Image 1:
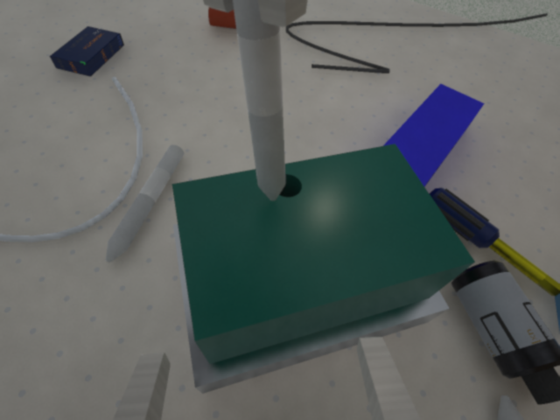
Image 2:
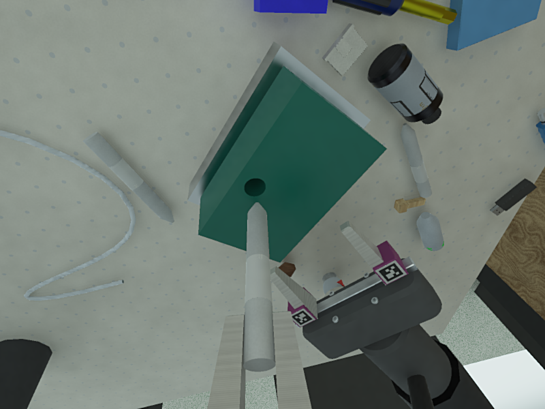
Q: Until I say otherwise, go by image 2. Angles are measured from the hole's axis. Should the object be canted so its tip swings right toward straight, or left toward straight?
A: Left
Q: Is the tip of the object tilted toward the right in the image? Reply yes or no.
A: yes
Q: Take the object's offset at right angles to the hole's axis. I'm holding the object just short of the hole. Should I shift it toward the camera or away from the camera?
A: I should shift it toward the camera.
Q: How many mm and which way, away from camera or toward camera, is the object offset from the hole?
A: 10.5 mm away from the camera.
